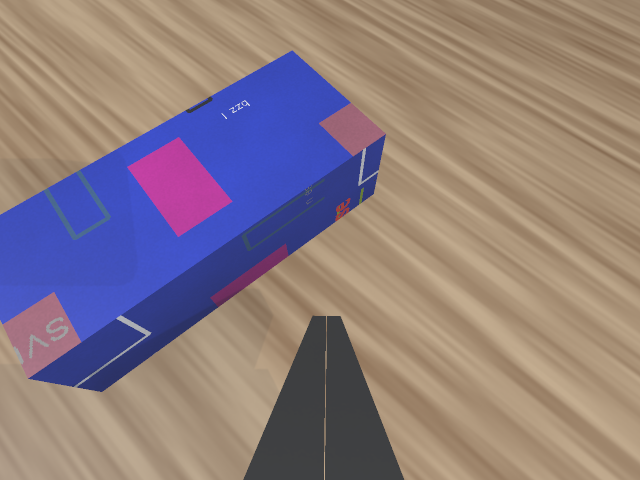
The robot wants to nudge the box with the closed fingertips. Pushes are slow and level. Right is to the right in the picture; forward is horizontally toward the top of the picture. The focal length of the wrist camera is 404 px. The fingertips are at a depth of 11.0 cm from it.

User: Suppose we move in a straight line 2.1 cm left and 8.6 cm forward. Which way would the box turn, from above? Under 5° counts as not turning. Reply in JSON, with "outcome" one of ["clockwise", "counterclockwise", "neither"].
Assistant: {"outcome": "counterclockwise"}

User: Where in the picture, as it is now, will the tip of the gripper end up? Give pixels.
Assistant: (265, 91)

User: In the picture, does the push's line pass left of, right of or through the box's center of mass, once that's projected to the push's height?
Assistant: Right of it

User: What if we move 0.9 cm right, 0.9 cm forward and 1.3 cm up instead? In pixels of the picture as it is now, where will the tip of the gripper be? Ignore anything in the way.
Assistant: (361, 281)

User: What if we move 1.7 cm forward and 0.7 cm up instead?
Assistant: (326, 258)

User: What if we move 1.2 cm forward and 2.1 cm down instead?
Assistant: (326, 307)

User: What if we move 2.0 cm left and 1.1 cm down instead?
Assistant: (260, 336)

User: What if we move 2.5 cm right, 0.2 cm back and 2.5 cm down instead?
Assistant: (403, 351)
